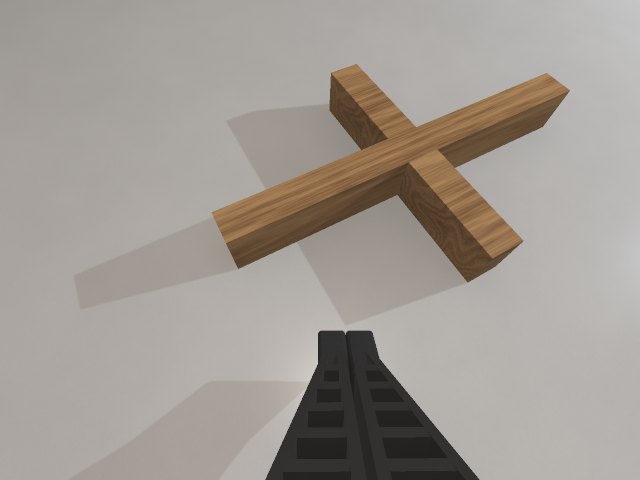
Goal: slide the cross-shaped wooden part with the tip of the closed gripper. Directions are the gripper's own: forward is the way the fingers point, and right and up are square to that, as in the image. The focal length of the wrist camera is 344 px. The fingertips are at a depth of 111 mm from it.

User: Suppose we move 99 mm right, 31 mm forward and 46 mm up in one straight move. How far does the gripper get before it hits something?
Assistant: About 49 mm
